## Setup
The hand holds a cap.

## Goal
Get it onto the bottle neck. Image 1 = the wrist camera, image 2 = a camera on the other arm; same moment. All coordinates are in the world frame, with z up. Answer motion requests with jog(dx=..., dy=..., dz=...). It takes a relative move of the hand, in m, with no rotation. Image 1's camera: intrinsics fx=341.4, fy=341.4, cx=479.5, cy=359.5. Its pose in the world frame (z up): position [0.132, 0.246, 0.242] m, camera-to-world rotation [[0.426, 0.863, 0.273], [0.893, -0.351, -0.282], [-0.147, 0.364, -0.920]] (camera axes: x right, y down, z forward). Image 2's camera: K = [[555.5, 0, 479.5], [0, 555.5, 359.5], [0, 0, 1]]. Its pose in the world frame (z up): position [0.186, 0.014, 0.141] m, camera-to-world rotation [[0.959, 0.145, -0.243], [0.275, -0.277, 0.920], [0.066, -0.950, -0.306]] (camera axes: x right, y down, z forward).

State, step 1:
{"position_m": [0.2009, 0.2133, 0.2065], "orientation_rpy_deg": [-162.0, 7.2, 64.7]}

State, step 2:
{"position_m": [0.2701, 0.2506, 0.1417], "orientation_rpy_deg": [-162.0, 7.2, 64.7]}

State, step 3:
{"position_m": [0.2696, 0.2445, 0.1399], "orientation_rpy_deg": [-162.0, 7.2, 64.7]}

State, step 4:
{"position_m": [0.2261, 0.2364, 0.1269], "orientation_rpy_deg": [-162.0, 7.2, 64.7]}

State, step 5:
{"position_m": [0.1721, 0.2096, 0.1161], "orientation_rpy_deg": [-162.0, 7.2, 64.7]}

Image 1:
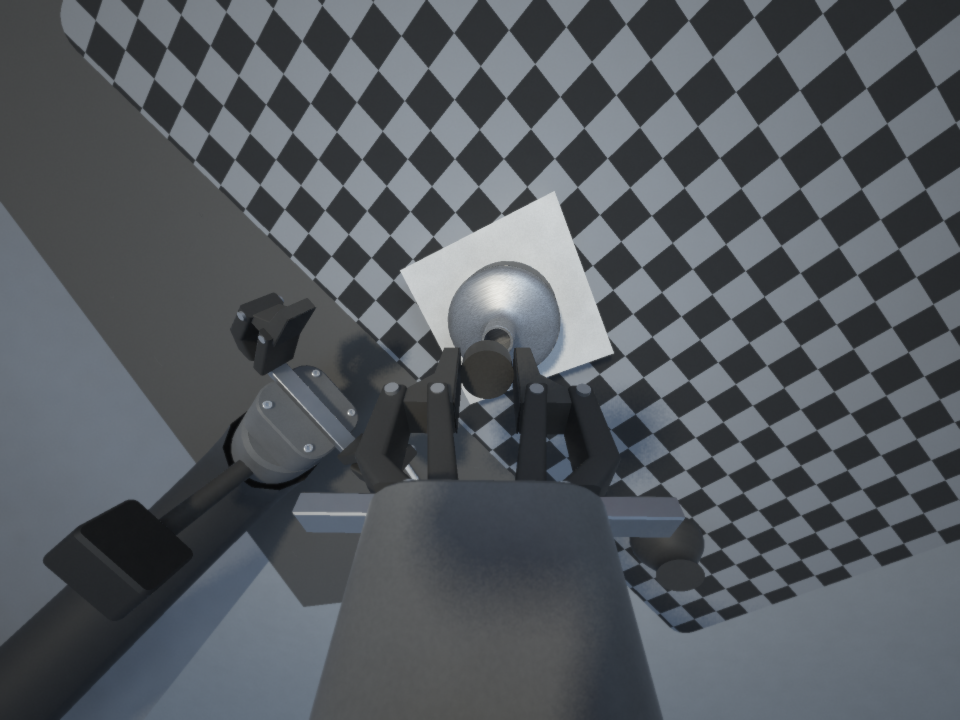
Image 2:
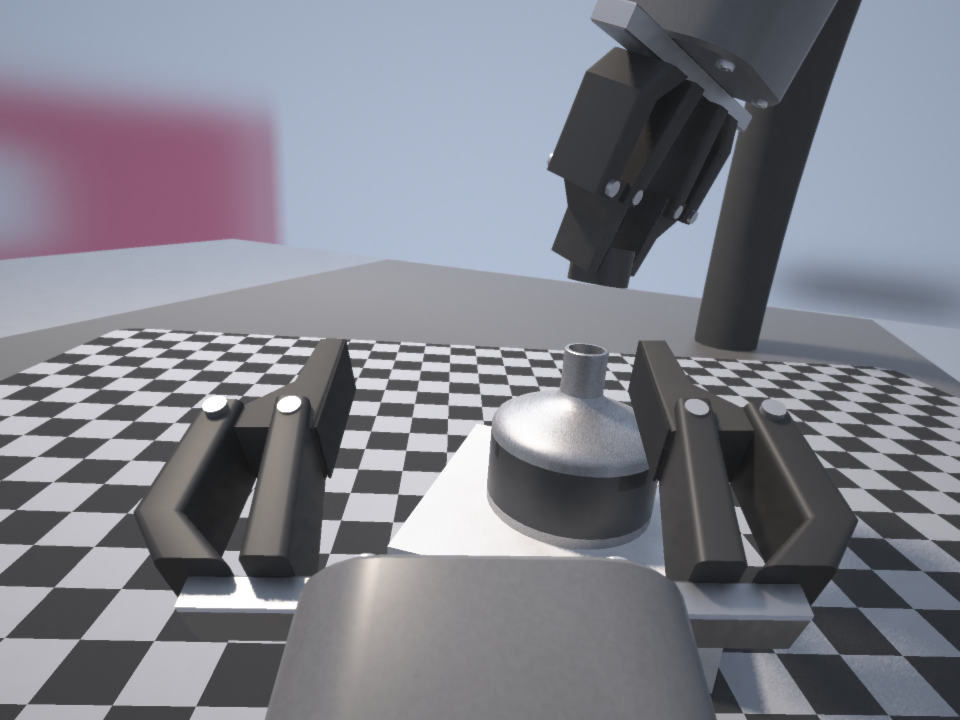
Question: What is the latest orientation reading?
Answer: [-162.0, 7.2, 64.7]

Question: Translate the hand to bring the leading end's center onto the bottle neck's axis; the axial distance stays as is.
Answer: jog(dx=-0.0006, dy=0.0023, dz=0.0000)

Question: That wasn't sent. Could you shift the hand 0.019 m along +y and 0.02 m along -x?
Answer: jog(dx=-0.0200, dy=0.0190, dz=0.0000)

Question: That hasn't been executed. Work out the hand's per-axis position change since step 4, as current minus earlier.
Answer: [-0.0540, -0.0268, -0.0108]
